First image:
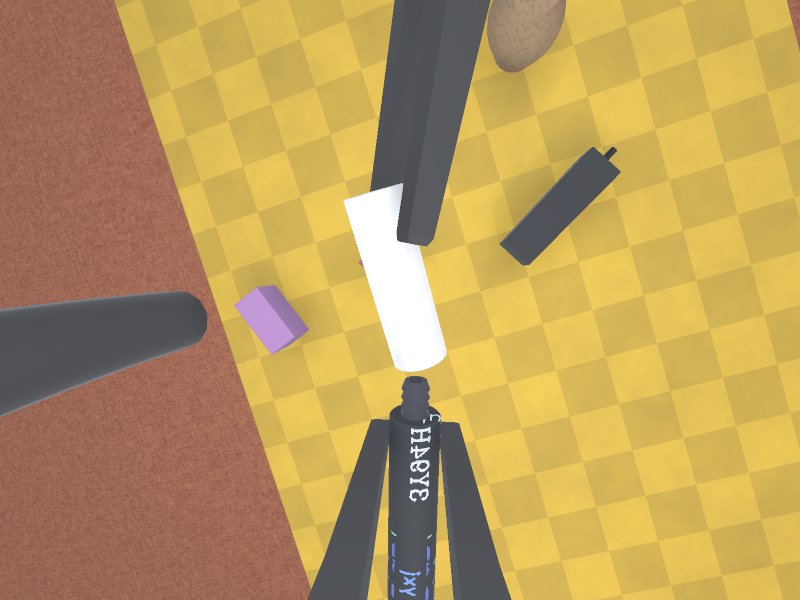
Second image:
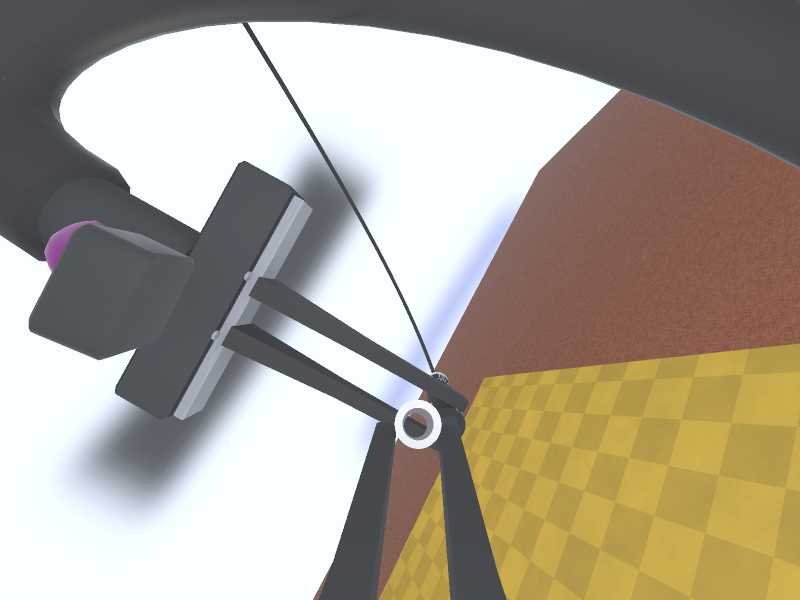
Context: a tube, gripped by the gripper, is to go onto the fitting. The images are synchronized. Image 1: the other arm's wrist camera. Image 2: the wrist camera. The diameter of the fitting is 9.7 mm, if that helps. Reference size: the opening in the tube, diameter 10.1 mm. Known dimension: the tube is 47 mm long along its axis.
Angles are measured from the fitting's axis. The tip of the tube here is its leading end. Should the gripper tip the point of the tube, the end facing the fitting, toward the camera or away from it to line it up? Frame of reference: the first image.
Toward the camera

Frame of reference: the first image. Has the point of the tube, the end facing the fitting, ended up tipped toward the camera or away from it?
Away from it

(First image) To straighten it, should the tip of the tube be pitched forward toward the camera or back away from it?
The tip should be pitched forward toward the camera.

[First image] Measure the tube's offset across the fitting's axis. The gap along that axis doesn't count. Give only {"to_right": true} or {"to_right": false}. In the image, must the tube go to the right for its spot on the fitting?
{"to_right": false}

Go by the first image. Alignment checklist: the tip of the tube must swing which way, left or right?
left

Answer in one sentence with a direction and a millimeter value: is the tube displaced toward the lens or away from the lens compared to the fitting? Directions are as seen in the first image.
It is displaced 18.3 mm toward the lens.

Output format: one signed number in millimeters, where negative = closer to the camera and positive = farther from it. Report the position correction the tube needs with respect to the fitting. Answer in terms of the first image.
18.3

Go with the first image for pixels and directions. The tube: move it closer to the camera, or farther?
Farther
